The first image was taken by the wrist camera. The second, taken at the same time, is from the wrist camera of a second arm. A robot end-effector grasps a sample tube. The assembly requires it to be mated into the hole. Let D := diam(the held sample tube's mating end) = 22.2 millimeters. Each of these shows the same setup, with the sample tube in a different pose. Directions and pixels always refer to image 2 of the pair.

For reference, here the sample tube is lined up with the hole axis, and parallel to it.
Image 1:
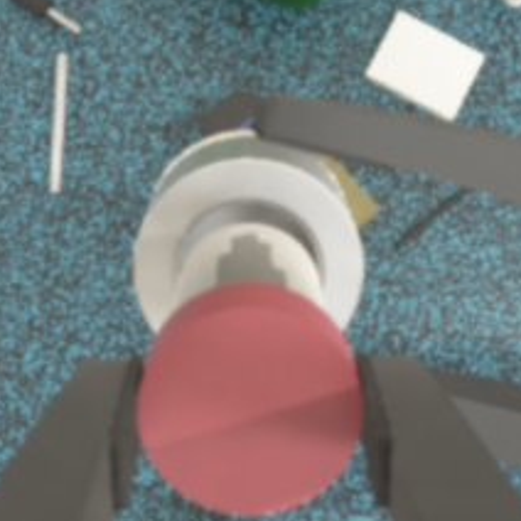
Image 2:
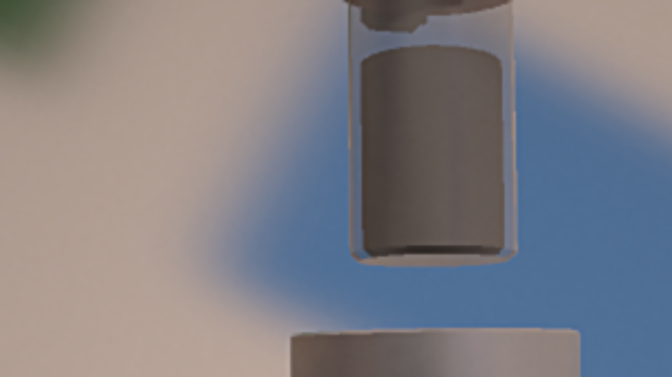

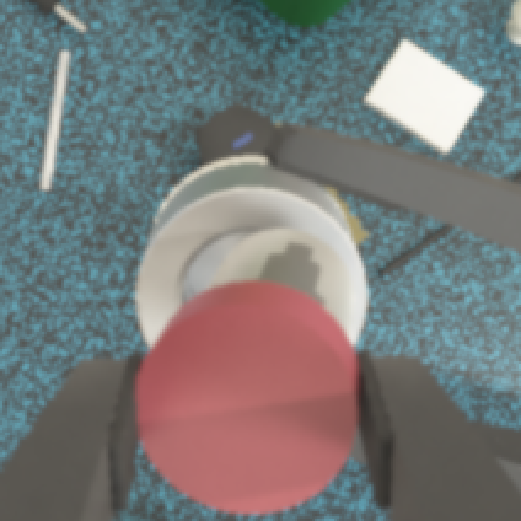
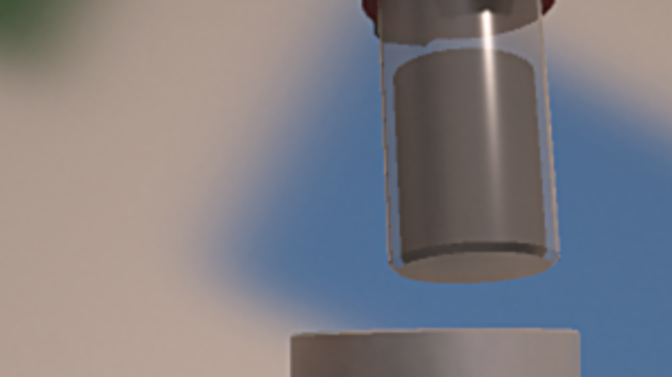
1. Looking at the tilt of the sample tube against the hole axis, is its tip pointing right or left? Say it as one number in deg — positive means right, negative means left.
+2

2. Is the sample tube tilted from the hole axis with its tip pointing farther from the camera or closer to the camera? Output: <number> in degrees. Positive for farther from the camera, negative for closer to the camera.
-7

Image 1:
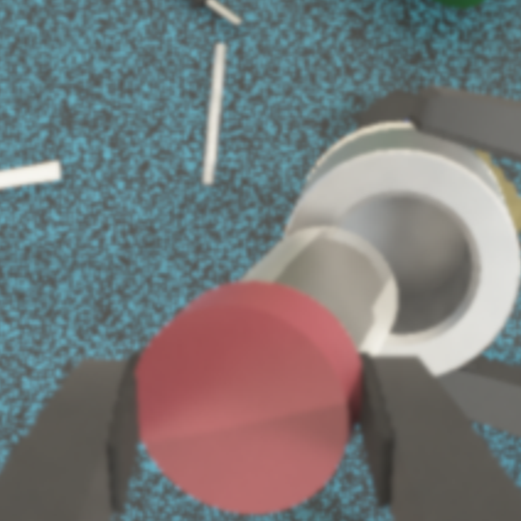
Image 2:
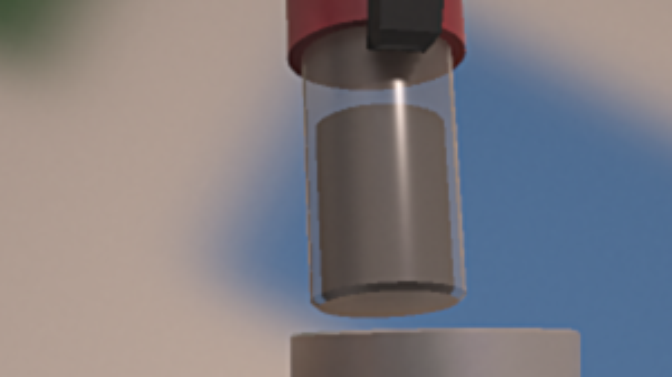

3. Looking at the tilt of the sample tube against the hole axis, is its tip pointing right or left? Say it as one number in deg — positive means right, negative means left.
+2

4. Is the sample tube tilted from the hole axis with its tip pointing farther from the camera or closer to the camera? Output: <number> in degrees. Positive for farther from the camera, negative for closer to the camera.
-8

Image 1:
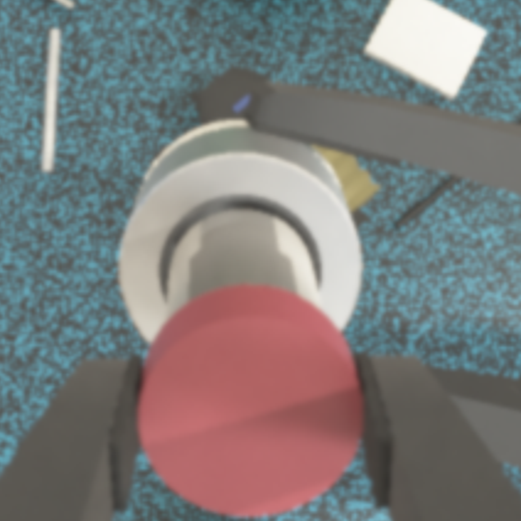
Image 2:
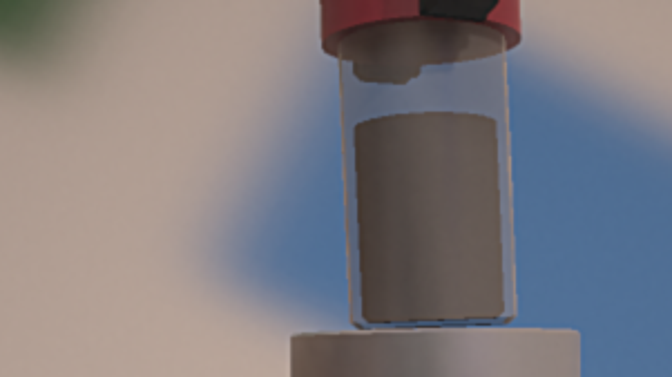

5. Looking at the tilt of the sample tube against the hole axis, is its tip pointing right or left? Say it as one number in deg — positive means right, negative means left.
+2

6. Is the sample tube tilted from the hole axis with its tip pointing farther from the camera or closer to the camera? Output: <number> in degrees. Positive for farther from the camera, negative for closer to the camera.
+2

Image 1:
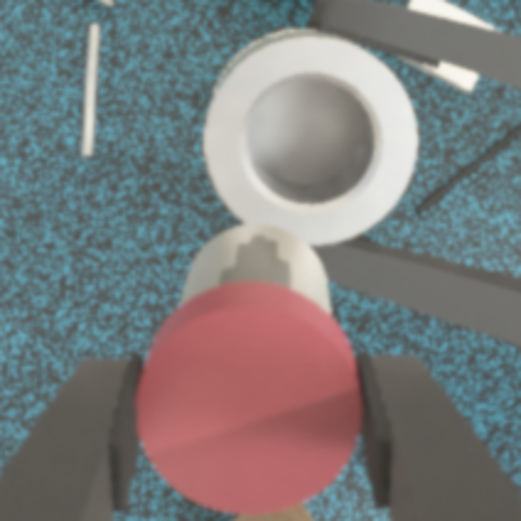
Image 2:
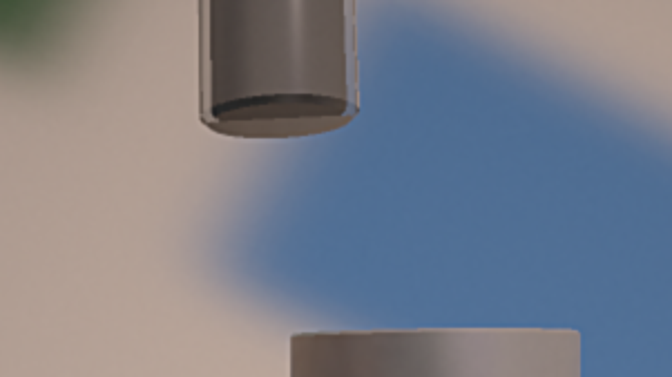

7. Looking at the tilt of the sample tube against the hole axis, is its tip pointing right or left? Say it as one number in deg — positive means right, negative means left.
+2

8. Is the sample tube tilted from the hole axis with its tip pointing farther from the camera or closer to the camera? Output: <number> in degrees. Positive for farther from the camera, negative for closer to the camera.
-1

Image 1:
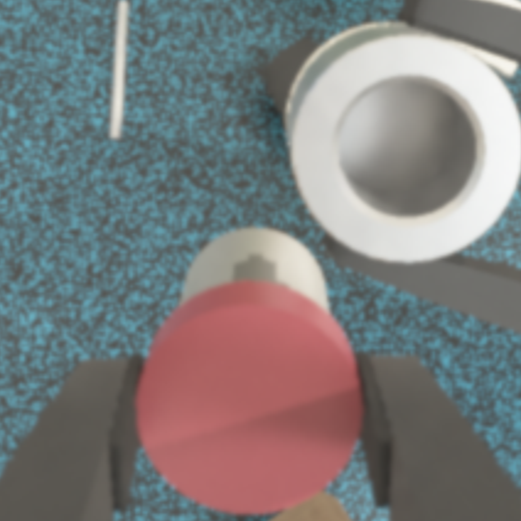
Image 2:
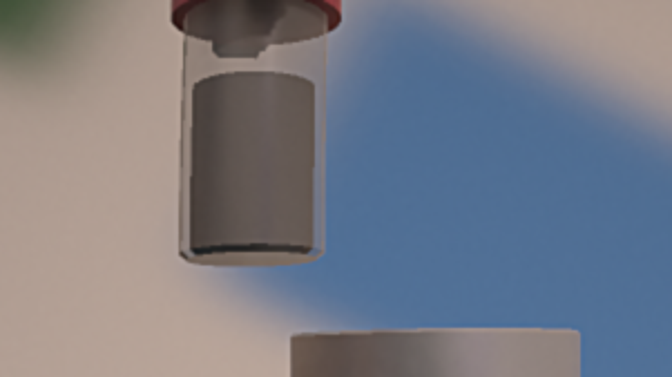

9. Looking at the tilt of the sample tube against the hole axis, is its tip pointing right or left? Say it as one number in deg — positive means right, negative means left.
-1

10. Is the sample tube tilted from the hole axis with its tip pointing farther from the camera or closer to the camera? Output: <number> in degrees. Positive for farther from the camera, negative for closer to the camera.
-2
